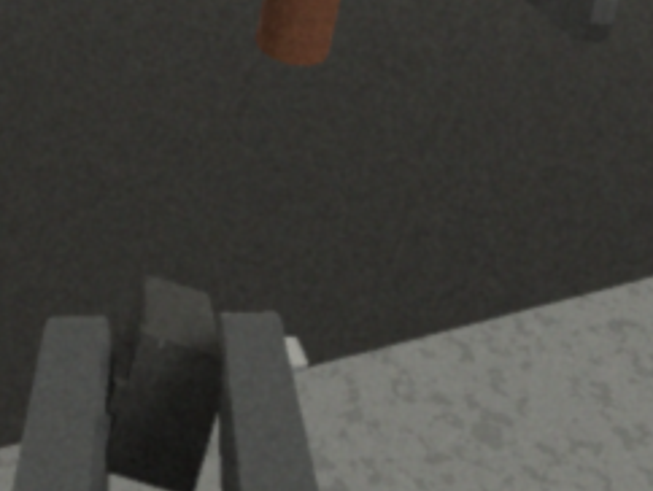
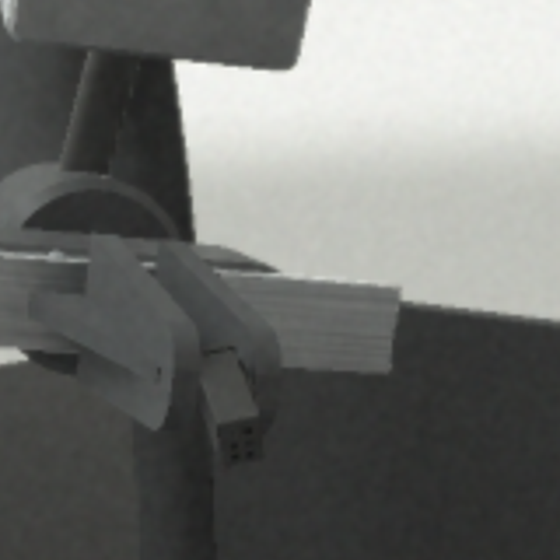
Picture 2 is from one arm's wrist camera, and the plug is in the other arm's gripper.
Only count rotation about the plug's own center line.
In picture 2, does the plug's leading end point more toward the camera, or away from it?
toward
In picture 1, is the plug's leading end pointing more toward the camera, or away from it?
away
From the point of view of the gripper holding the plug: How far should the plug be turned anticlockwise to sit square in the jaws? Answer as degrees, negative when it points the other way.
18
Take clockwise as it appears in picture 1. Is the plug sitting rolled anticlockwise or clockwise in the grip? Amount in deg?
clockwise, 18 deg
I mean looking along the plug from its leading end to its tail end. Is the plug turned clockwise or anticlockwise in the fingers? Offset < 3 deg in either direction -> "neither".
anticlockwise
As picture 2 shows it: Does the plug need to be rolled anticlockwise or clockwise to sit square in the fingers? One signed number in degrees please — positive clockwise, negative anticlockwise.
18
